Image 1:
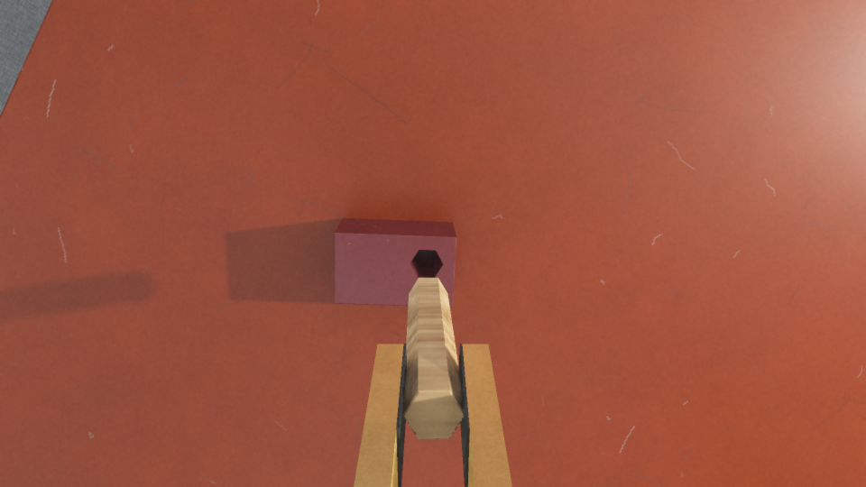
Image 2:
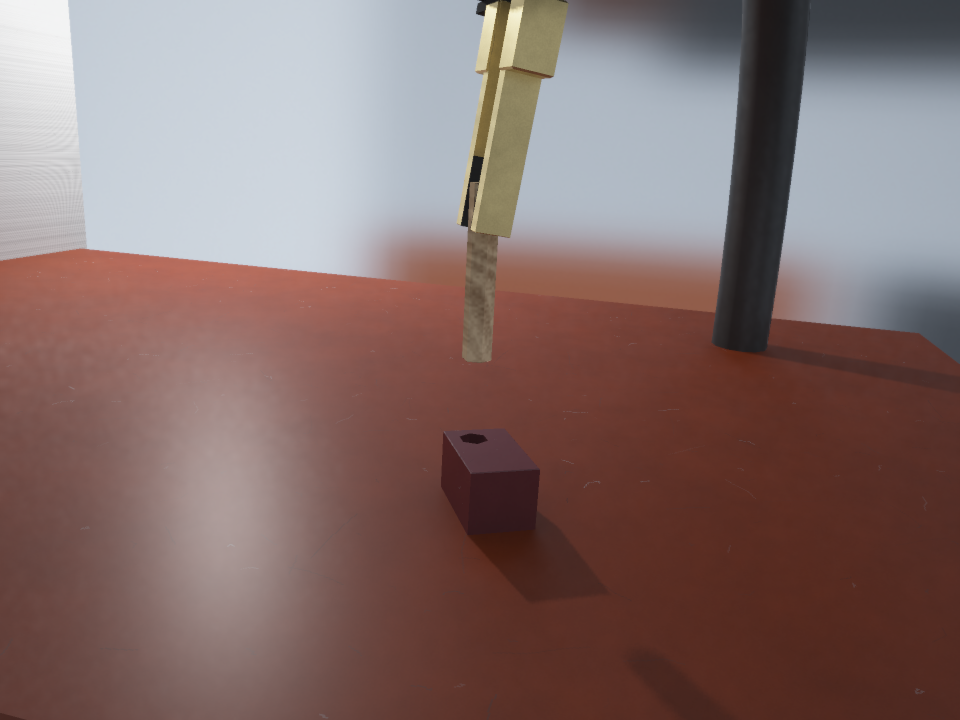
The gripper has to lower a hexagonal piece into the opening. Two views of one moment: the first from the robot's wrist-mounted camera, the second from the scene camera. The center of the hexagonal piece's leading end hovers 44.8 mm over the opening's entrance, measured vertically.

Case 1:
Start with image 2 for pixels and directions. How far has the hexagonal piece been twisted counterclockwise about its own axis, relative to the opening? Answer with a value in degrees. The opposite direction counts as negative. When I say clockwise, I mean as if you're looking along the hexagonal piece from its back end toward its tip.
3
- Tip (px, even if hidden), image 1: (428, 293)
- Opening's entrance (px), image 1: (426, 263)
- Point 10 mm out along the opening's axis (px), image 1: (427, 270)
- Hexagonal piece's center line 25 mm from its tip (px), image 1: (429, 316)
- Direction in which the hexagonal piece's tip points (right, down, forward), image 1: [-0.02, -0.25, 0.97]
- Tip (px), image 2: (476, 359)
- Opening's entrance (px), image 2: (473, 438)
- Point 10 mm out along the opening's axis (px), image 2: (474, 421)
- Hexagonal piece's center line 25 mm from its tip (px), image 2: (478, 313)
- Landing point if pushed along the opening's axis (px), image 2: (472, 438)
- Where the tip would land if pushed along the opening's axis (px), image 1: (426, 261)
